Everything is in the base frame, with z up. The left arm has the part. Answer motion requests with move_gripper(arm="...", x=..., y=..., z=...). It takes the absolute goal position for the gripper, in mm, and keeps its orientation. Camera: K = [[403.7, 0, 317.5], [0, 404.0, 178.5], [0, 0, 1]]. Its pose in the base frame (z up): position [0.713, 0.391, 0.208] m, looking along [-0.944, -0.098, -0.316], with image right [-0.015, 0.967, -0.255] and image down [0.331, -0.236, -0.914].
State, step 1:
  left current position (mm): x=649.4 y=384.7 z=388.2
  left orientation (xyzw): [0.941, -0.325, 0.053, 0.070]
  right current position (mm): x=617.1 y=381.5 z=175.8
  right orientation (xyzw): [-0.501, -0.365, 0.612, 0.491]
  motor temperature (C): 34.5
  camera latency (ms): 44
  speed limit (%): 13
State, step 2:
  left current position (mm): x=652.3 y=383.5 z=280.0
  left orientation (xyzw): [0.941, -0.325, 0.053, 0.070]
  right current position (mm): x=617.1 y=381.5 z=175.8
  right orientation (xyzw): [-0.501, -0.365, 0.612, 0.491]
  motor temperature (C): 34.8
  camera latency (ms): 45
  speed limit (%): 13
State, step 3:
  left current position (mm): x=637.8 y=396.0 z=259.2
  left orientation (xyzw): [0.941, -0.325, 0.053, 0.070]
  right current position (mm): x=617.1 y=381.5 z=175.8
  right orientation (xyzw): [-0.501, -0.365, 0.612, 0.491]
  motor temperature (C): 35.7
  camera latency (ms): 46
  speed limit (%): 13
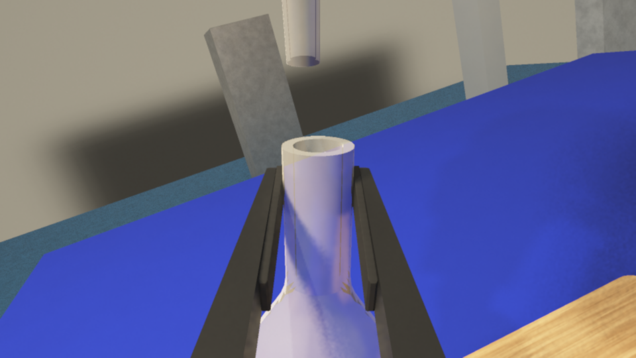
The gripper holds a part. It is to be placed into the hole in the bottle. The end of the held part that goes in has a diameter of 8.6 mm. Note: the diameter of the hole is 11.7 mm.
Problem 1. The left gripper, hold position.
move_gripper(arm="left", x=637.8, y=396.0, z=259.2)
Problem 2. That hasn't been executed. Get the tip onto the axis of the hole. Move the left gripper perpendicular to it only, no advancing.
move_gripper(arm="left", x=633.9, y=398.9, z=258.5)
